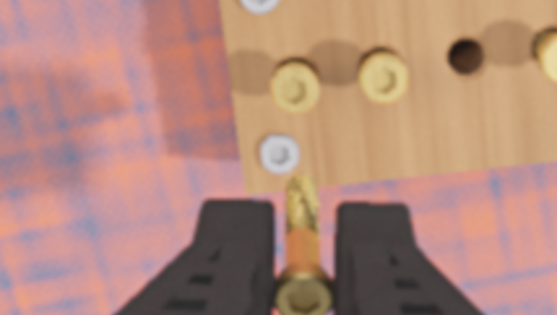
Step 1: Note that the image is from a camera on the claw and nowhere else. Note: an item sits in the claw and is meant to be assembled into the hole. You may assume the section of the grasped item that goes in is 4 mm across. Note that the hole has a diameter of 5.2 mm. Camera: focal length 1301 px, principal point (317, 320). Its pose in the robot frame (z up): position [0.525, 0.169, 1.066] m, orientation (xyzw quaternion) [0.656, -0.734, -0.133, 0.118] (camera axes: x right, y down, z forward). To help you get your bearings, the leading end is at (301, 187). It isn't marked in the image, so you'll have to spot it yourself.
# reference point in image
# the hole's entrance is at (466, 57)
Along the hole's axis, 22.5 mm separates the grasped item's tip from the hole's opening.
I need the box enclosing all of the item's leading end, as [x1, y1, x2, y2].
[285, 172, 317, 202]
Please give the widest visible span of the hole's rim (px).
39 px
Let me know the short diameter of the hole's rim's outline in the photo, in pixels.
38 px
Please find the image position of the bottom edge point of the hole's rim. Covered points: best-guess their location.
(465, 76)
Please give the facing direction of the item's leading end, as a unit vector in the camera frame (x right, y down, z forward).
[-0.02, -0.50, 0.86]
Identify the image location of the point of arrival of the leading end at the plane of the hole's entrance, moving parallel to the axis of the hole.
(303, 146)
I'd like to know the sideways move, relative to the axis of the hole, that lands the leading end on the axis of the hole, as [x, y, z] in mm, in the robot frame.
[9.6, -23.1, 0.0]
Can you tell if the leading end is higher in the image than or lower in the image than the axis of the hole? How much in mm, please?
Lower, 12.1 mm
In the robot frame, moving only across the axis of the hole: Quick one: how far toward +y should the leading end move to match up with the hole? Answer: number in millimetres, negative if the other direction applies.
-23.1
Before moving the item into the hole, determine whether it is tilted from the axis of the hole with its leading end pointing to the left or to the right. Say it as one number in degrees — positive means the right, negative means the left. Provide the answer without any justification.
-1
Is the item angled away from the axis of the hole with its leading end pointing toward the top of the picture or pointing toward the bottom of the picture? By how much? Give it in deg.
Up, 10°
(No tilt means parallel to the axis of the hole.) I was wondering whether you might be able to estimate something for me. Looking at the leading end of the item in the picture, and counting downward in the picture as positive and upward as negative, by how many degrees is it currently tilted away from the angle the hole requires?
-10°
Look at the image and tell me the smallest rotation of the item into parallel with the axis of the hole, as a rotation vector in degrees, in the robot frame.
[0, 10, 0]
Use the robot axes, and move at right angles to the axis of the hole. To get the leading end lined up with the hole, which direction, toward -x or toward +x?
+x
